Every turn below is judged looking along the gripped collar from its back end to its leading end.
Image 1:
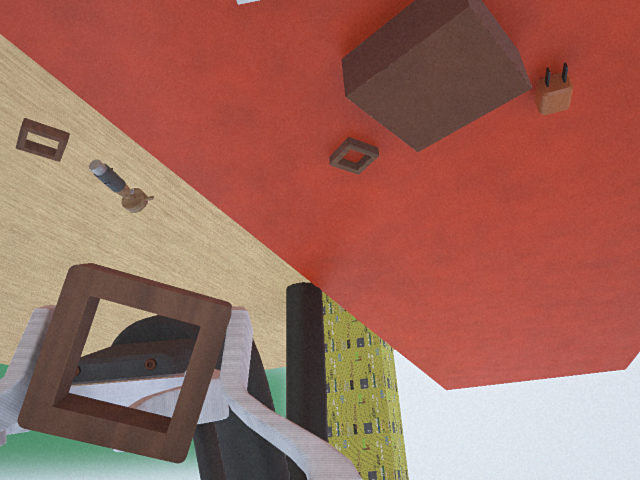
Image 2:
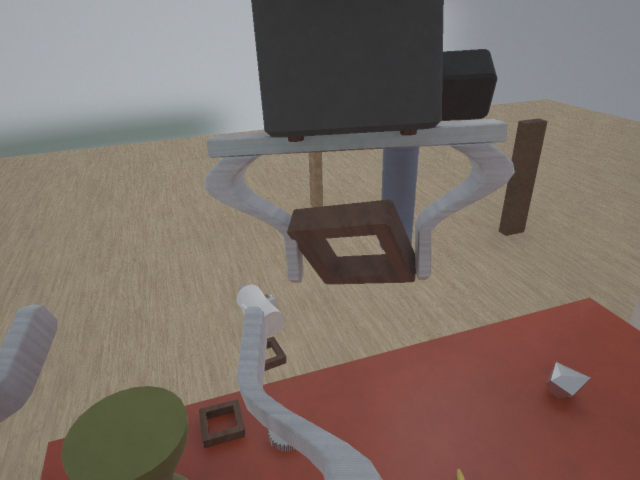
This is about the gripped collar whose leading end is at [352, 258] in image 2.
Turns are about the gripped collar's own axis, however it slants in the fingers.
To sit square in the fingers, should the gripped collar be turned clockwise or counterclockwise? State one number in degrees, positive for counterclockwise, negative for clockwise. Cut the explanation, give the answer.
17
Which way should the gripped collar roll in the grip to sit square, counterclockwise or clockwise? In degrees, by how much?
counterclockwise, 17°
